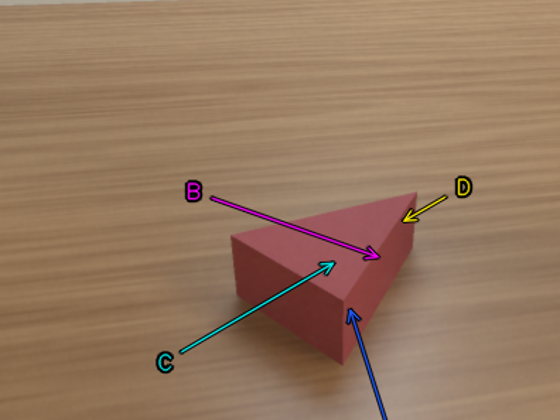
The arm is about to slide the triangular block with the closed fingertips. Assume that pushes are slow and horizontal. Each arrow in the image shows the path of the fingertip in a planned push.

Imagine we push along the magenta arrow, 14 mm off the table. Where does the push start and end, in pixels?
From (211, 198) to (377, 256)

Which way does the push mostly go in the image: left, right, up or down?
right

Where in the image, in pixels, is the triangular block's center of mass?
(333, 268)

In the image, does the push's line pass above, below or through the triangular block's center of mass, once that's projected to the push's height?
Above it

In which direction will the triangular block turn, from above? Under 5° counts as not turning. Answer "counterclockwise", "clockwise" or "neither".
clockwise
